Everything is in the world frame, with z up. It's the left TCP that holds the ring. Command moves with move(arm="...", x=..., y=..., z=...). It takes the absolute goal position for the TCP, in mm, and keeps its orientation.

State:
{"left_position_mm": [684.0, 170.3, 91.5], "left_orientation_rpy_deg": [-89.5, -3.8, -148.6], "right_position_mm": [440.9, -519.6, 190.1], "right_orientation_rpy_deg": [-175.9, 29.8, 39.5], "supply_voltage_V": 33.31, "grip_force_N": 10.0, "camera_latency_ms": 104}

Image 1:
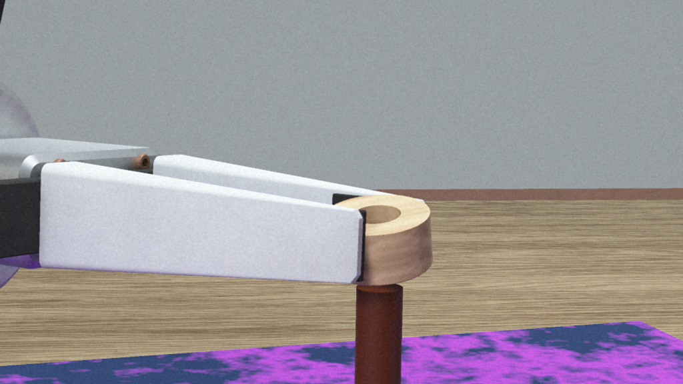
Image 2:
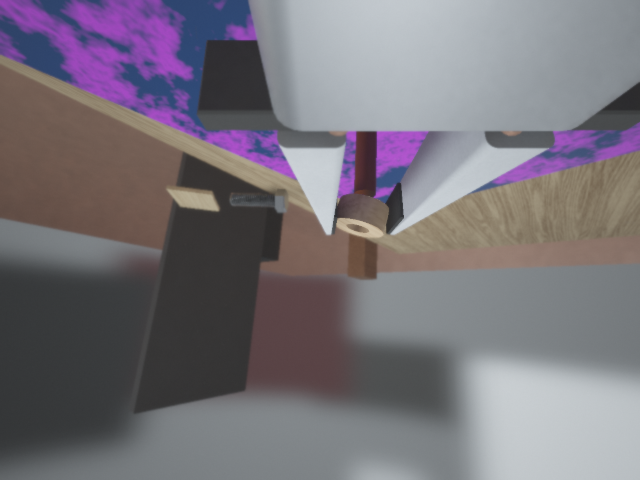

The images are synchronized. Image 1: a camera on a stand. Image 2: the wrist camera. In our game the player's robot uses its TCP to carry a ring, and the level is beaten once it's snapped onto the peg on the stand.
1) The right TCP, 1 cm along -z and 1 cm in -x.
move(arm="right", x=430.9, y=-519.6, z=180.1)
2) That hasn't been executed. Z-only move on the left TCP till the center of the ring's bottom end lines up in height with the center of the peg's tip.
move(arm="left", x=684.0, y=170.3, z=85.7)
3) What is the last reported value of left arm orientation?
[-89.5, -3.8, -148.6]
